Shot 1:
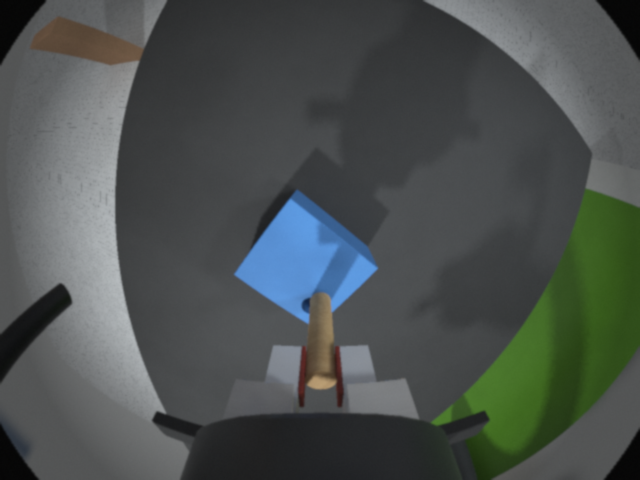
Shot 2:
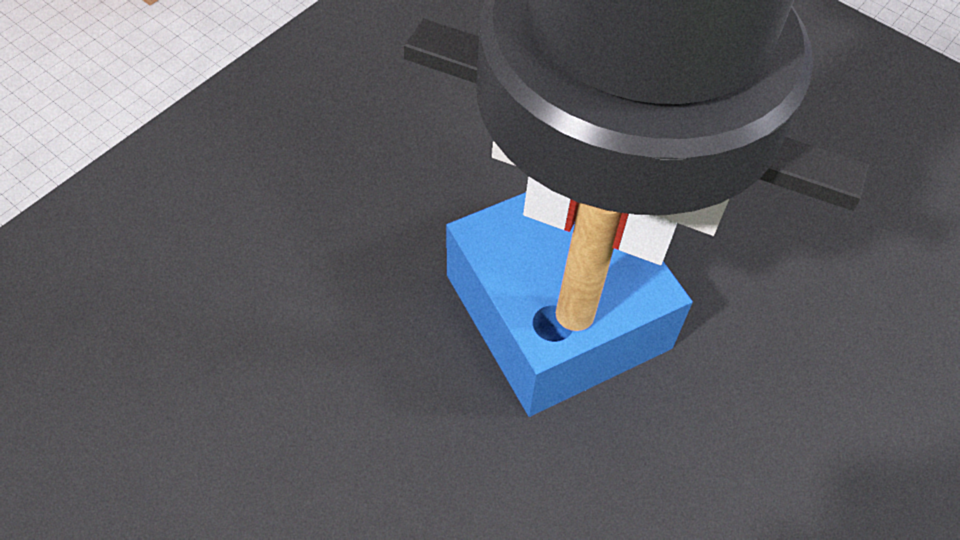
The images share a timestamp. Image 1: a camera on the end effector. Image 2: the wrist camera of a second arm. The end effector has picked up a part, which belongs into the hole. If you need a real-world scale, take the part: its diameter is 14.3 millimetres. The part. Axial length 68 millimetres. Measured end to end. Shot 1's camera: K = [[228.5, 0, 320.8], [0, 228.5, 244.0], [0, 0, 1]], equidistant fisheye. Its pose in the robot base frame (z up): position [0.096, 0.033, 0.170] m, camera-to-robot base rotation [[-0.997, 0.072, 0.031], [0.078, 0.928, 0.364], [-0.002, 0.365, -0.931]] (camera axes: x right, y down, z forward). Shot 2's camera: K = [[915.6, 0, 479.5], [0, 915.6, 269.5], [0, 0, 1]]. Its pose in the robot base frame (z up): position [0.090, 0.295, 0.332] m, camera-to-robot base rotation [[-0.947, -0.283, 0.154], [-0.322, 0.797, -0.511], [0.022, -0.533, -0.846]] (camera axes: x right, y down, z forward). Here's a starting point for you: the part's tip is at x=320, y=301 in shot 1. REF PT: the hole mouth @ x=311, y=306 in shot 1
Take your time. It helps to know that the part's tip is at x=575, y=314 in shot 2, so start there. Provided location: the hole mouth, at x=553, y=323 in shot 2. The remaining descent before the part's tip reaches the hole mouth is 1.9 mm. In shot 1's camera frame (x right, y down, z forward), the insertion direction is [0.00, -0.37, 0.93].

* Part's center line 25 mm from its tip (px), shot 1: x=320, y=323
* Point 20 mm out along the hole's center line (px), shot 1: x=310, y=324
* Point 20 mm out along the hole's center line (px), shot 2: x=558, y=295
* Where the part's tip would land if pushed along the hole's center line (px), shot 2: x=574, y=316
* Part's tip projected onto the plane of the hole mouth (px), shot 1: x=320, y=299
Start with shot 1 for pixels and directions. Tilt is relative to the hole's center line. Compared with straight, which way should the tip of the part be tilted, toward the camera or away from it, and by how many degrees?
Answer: Toward the camera, 3°
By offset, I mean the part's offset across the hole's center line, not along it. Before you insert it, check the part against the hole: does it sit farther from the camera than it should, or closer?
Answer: Closer
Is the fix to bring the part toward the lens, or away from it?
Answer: Away from the lens, 6.1 mm.
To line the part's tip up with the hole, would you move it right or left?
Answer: Left
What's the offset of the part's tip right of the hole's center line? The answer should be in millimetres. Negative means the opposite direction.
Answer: 5.9
